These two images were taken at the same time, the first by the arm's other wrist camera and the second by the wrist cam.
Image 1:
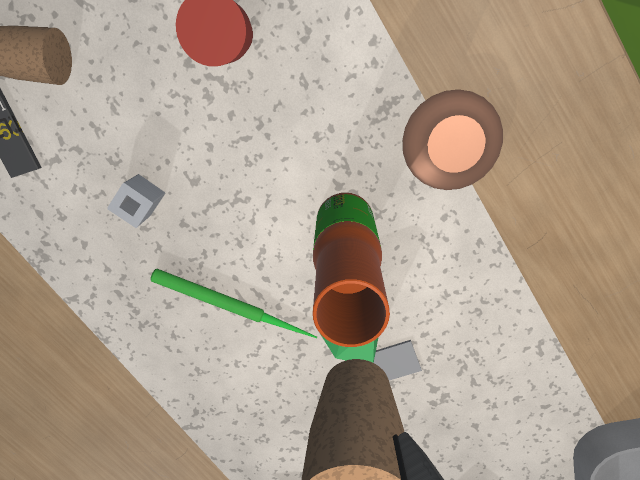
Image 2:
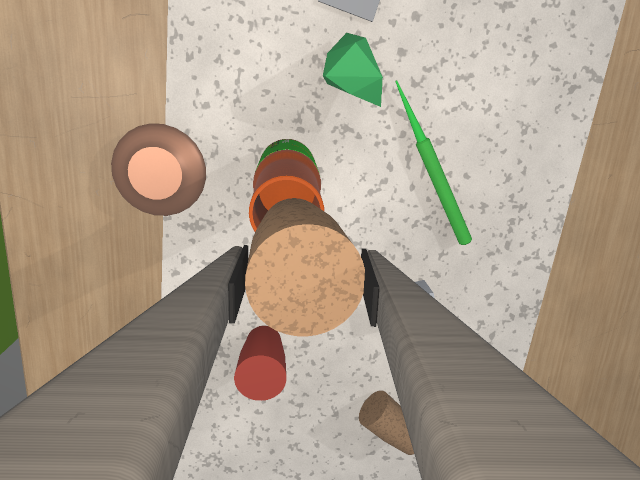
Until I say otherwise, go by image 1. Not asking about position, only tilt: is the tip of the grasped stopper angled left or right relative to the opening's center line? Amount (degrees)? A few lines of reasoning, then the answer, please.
Tip at x=357, y=385
30 mm back along its center line: x=356, y=465
If it were straight, that would be at x=362, y=462
The difference has a component of 5.5 px left
At about 4.01 px/mm, that's 5.5 / 4.01 = 1.4 mm
Its back end leans asin(1.4 / 30) = 3° that way, so its tip points right
Answer: 3° right

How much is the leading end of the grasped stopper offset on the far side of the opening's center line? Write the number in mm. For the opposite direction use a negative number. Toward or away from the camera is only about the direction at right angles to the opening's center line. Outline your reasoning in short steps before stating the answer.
Image 1: tip at x=357, y=385, opening at x=351, y=314
Image 2: tip at x=293, y=229, opening at x=286, y=213
Let g be the gap along the axis, d the offset away from image 1's camera, and s the offset to the right in image 1
s ≈ 0.4 mm
In image 1 it looks 21.6 mm out along the axis: 0.5 g + 0.87 d = 21.6
In image 2 it looks 4.9 mm out along the axis: 0.25 g - 0.81 d - 0.53 s = 4.9
Solving: g = 35.3 mm, d = 4.6 mm
Answer: 4.6

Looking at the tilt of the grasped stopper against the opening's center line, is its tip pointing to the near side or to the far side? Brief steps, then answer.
Tip at x=357, y=385
30 mm back along its center line: x=356, y=465
If it were straight, that would be at x=362, y=462
The difference has a component of 2.9 px to the far side
At about 3.08 px/mm, that's 2.9 / 3.08 = 0.9 mm
Its back end leans asin(0.9 / 30) = 2° that way, so its tip points to the near side
Answer: Near side

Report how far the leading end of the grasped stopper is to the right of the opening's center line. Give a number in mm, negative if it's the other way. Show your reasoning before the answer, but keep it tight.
Tip at x=357, y=385, opening at x=351, y=314
Gap along the axis ≈ 35.4 mm
Pushed straight in, it lands at x=352, y=325
Its miss has a component of 1.1 px right
Scale that way ≈ 2.68 px/mm
Offset = 1.1 / 2.68 = 0.4 mm
Answer: 0.4
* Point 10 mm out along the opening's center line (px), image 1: x=352, y=328
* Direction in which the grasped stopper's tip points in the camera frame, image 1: [0.07, -0.39, 0.92]
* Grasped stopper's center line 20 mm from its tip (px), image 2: x=298, y=250
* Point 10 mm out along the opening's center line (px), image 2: x=286, y=220
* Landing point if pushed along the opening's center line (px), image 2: x=292, y=203
